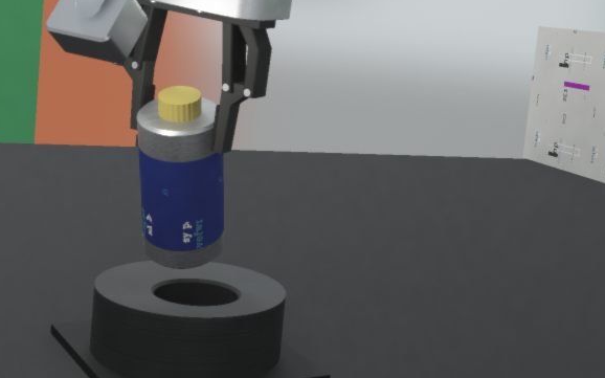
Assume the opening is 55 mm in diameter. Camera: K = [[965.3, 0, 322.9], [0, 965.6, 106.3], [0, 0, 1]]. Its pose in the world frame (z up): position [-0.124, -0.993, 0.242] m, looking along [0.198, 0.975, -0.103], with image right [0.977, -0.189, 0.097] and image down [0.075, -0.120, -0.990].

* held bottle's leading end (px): (184, 246)
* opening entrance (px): (196, 291)
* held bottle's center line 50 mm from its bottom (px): (182, 182)
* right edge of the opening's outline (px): (238, 294)
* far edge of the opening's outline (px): (197, 279)
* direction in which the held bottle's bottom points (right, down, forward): [-0.04, 0.89, 0.45]
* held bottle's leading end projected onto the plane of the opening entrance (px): (181, 283)
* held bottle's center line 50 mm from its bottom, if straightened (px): (190, 173)
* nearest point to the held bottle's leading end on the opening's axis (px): (199, 254)
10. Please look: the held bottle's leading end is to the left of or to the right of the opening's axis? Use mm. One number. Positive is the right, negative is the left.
-10.4
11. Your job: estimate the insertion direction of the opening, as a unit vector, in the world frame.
[0.00, 0.00, -1.00]
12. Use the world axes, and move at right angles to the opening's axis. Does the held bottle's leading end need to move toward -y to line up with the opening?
yes
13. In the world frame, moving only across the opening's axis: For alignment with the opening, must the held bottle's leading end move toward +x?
yes
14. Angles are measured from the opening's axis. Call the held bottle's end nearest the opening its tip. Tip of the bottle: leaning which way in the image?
Right
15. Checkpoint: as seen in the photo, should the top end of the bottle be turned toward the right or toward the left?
right
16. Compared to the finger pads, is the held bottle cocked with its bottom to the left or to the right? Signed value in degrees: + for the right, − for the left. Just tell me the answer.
-2
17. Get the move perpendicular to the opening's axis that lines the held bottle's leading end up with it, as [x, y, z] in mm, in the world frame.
[9.1, -17.5, 0.0]
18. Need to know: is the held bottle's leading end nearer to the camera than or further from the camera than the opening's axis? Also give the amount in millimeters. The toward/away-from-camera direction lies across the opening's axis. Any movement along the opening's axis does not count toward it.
Can't tell exactly from this view: probably between 11.0 mm further and 21.0 mm further. I'd look again from closer, or from another side.
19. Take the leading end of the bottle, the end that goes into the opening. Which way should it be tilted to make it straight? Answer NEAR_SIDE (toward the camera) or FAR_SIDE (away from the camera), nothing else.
NEAR_SIDE
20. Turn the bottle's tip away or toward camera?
toward
